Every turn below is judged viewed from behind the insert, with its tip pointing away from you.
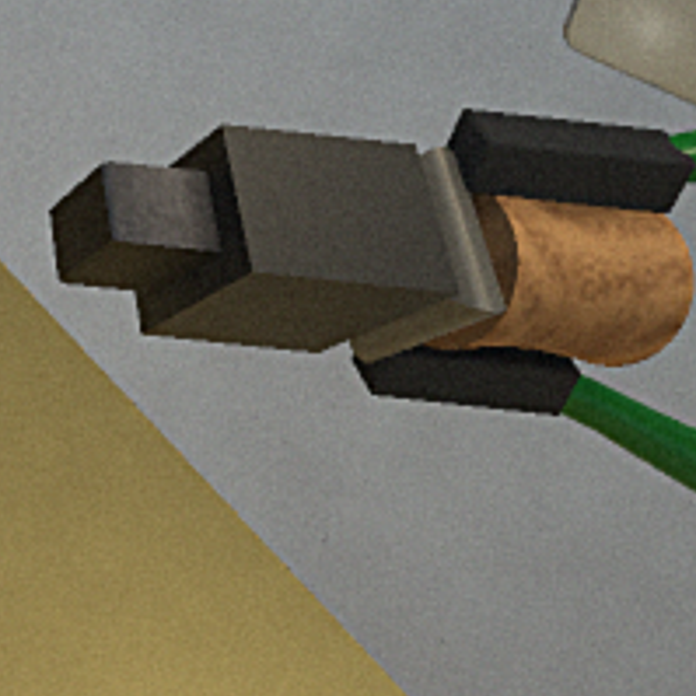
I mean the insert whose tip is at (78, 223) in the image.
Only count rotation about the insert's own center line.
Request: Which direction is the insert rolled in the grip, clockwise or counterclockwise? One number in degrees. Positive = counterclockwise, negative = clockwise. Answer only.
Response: 29
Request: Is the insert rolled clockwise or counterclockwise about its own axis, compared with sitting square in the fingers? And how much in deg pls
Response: Counterclockwise, 29 degrees
